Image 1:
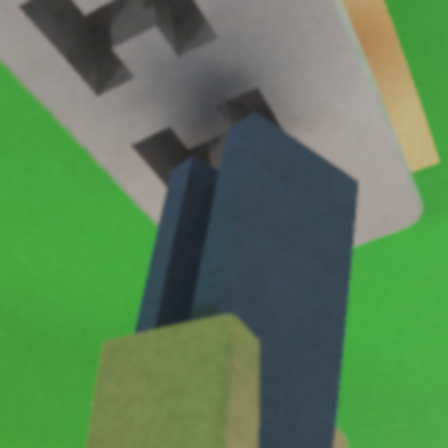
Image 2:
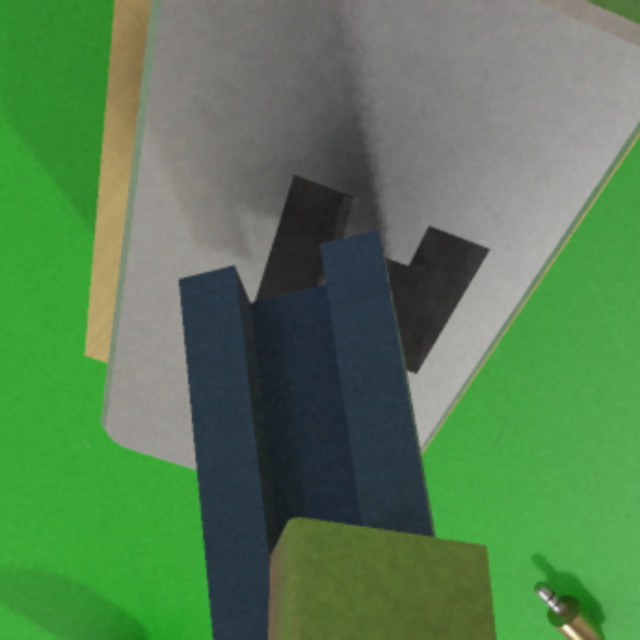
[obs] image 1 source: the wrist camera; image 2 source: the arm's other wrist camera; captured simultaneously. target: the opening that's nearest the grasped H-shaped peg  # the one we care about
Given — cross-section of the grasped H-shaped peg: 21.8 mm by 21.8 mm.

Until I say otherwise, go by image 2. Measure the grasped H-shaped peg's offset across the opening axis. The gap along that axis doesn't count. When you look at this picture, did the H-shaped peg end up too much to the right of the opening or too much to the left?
left
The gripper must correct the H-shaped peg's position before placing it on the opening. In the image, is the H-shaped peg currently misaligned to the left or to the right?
To the left
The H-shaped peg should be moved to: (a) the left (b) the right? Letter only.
b
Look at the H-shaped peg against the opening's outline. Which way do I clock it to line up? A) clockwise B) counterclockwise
A
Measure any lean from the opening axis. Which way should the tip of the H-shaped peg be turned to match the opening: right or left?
Right
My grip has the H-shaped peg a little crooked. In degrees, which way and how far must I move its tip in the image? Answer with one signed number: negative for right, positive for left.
-18°
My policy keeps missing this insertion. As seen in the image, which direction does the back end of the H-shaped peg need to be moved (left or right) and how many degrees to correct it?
Left, 18 degrees
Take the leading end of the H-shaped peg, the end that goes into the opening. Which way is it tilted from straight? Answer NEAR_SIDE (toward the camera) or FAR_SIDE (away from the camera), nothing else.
NEAR_SIDE
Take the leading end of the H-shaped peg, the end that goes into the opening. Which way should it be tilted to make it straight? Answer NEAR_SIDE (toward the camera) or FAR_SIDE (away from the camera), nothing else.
FAR_SIDE
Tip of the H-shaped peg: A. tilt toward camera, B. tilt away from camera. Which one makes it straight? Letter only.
B
